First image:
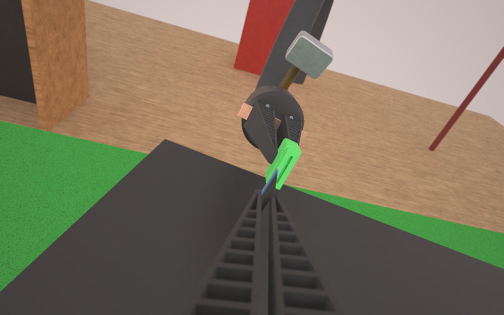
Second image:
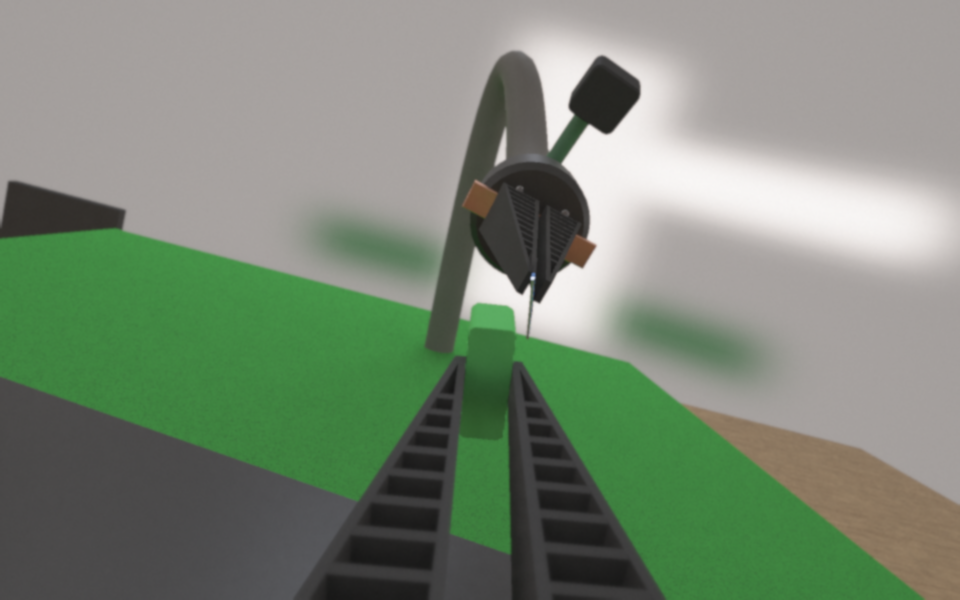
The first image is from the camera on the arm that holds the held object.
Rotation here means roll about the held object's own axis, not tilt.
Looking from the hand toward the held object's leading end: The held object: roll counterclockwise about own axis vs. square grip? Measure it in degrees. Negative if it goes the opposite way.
-24

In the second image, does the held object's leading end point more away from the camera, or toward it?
toward

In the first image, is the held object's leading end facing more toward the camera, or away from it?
away
